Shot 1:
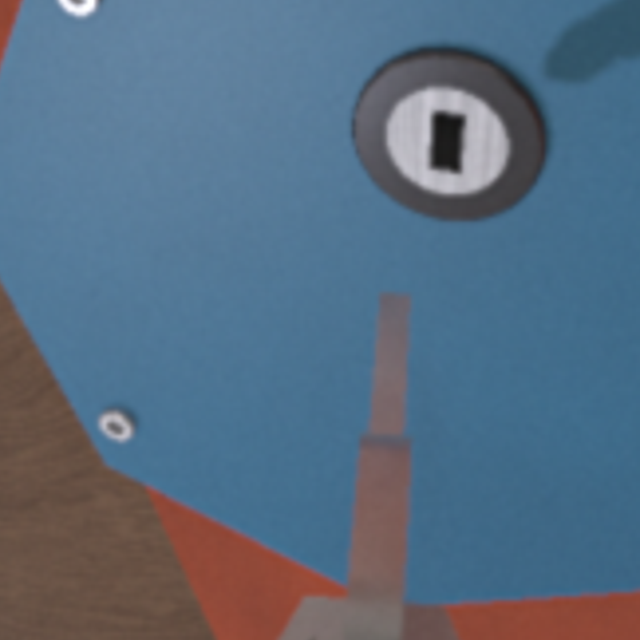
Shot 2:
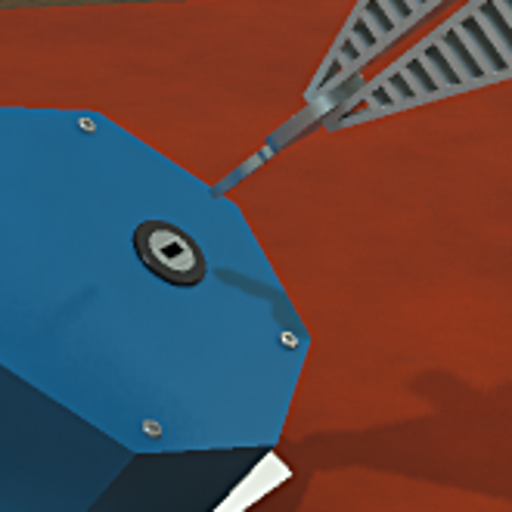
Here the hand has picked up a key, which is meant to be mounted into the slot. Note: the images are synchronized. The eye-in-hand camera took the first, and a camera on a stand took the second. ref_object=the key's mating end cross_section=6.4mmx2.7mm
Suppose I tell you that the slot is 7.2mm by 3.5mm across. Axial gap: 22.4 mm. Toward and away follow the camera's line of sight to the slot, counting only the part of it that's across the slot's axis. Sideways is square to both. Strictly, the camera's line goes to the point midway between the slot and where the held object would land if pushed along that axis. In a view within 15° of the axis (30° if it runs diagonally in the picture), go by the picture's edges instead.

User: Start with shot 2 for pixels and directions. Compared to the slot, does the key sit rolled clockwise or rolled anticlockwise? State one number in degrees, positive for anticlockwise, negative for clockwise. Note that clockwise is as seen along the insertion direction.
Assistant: 0
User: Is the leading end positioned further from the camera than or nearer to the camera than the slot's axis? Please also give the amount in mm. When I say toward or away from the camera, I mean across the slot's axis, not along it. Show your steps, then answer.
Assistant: Shot 2: leading end at (213, 194), slot at (171, 250)
Shot 1: leading end at (394, 301), slot at (446, 142)
Let g be the gap along the axis, d the offset away from shot 2's camera, and s the offset to the right in shot 2
s ≈ -0.9 mm
In shot 2 it looks 16.3 mm out along the axis: 0.81 g + 0.58 d = 16.3
In shot 1 it looks 15.1 mm out along the axis: 0.55 g - 0.75 d - 0.37 s = 15.1
Solving: g = 22.4 mm, d = -3.2 mm
So: nearer, 3.2 mm
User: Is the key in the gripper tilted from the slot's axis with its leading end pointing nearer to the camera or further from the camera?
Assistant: further
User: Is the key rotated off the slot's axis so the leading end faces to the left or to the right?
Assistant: left
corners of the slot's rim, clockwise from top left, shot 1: (432, 108), (466, 114), (461, 174), (428, 168)
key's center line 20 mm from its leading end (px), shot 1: (384, 457)
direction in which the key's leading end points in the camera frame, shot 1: [0.10, -0.65, 0.75]
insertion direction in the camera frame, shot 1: [0.29, -0.62, 0.73]
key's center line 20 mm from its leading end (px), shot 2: (269, 151)
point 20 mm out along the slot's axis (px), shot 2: (215, 197)
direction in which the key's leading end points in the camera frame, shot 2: [-0.59, 0.49, 0.64]
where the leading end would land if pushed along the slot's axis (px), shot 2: (163, 254)
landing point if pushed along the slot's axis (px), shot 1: (443, 169)
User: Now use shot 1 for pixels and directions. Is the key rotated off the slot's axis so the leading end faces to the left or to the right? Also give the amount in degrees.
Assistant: left, 11 deg
